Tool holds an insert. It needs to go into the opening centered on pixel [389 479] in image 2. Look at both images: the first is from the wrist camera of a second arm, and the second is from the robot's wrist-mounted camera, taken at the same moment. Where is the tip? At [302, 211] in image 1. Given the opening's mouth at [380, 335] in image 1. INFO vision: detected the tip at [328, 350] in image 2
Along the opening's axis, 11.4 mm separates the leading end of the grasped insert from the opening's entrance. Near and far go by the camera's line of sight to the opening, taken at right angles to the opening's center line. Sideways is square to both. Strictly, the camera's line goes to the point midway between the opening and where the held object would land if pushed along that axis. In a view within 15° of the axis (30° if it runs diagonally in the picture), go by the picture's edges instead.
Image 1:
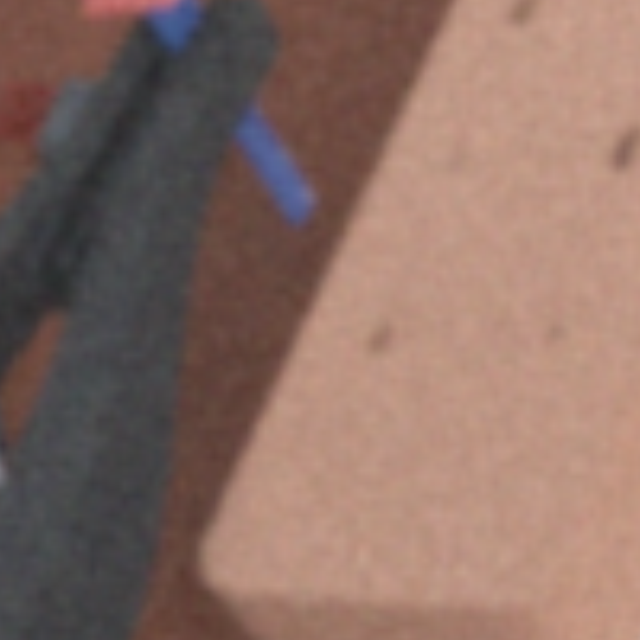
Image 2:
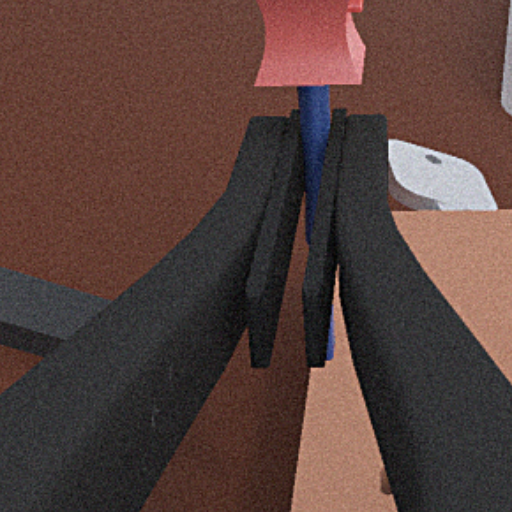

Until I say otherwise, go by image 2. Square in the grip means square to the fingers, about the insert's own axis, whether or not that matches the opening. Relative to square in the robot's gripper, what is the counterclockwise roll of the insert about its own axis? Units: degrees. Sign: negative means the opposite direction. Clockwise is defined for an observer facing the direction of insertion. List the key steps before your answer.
Across its tip, its midline runs from [322, 350] to [334, 350]
Square in the fingers, that would run from [322, 350] to [334, 350]
So it's rolled about 0°
Final answer: 0
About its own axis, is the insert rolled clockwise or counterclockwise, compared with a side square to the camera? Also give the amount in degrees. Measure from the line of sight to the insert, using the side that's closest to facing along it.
clockwise, 6°
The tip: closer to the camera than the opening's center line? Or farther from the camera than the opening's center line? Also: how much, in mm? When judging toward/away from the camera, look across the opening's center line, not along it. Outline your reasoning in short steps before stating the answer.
Image 2: tip at [328, 350], opening at [389, 479]
Image 1: tip at [302, 211], opening at [380, 335]
Let g be the gap along the axis, d the offset away from image 2's camera, and s the offset to the right in image 2
s ≈ -5.8 mm
In image 2 it looks 13.2 mm out along the axis: 0.77 g + 0.64 d + 0.02 s = 13.2
In image 1 it looks 0.1 mm across the axis (right is positive): 0.64 d + 0.77 s = 0.1
Solving: g = 11.4 mm, d = 7.1 mm
Final answer: farther, 7.1 mm
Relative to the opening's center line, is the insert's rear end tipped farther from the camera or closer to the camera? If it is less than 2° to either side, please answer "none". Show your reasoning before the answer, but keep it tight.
If it were straight, the insert would be seen about 56° from end-on
It's seen about 56° from end-on
Its rear end leans 56 - 56 = 0°
Final answer: none
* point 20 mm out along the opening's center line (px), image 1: [293, 198]
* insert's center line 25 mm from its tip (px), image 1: [186, 29]
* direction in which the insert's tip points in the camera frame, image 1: [0.40, 0.69, 0.61]
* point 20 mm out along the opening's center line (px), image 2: [384, 314]
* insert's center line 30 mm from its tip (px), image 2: [313, 86]
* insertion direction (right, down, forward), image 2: [0.02, 0.93, 0.37]
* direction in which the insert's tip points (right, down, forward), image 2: [0.03, 0.93, 0.37]
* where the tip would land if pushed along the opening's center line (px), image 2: [332, 438]
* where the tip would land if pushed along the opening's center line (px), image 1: [350, 286]
